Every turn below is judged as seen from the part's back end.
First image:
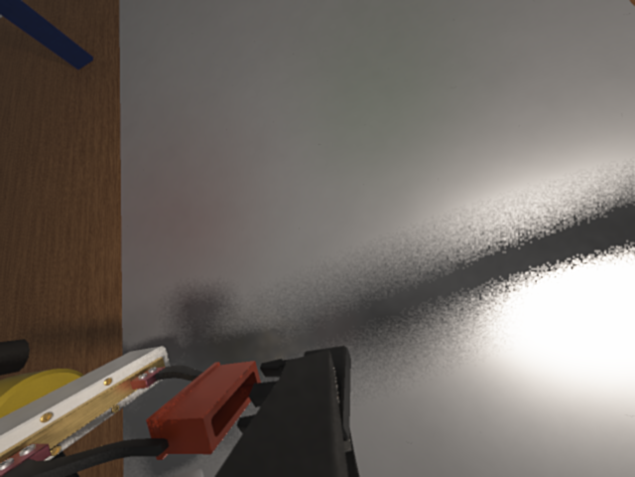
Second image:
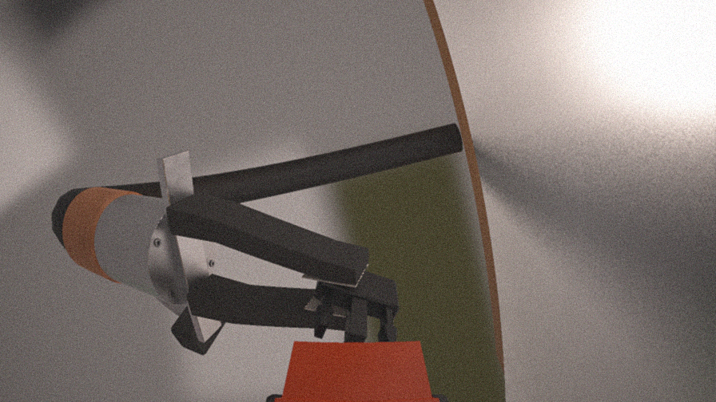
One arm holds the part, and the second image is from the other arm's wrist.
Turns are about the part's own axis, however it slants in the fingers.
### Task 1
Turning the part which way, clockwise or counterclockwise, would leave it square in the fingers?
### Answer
Clockwise

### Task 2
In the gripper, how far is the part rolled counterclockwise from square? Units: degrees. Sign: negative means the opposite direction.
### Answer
21

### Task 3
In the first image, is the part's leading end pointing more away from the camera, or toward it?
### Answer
Away
